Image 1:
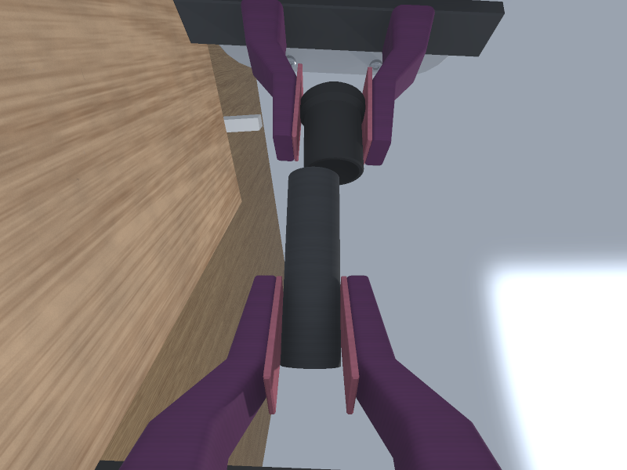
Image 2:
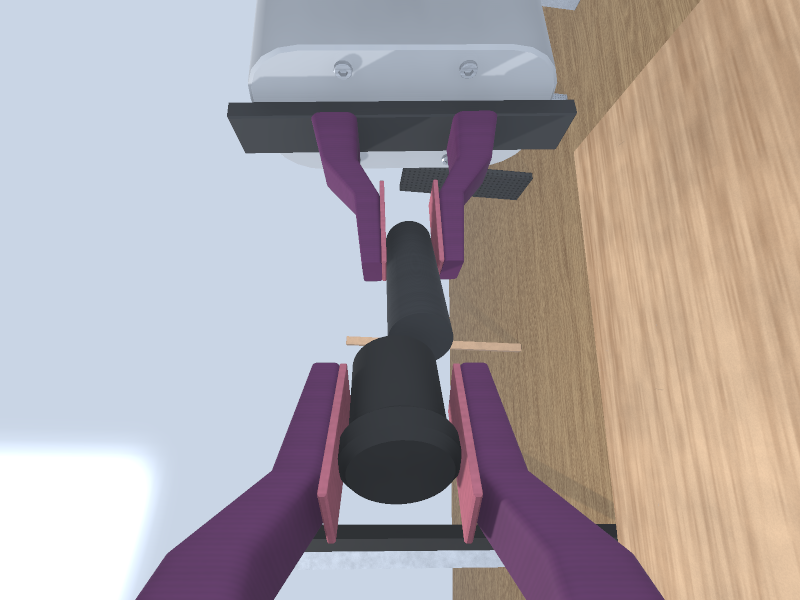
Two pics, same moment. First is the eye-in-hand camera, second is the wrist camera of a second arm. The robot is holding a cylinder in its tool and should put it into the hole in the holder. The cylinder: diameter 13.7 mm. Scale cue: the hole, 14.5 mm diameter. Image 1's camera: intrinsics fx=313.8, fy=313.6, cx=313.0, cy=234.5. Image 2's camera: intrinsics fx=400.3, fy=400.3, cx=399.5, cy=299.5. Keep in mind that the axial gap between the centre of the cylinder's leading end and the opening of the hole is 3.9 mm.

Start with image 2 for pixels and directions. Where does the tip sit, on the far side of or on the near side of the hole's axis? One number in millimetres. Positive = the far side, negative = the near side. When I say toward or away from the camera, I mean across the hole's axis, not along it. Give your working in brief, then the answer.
Image 2: tip at [420, 339], hole at [394, 366]
Image 1: tip at [313, 179], hole at [333, 172]
Let g be the gap along the axis, d the offset away from image 2's camera, and s the offset to the right in image 2
s ≈ 5.9 mm
In image 2 it looks 5.1 mm out along the axis: 0.69 g - 0.72 d + 0.04 s = 5.1
In image 1 it looks 1.5 mm out along the axis: 0.88 g + 0.47 d - 0.08 s = 1.5
Solving: g = 3.9 mm, d = -3.0 mm
Final answer: -3.0
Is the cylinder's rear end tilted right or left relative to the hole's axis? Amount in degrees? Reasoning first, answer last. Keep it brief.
Tip at [420, 339]
30 mm back along its center line: [411, 268]
If it were straight, that would be at [410, 267]
The difference has a component of 1.5 px right
At about 3.7 px/mm, that's 1.5 / 3.7 = 0.4 mm
Its rear end leans asin(0.4 / 30) = 1° that way, so its tip points left
Final answer: right, 1 degree
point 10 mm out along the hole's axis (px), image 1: [334, 205]
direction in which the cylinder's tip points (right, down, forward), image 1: [0.02, -0.96, 0.29]
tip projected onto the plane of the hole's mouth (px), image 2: [422, 352]
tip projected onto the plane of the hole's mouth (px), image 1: [313, 166]
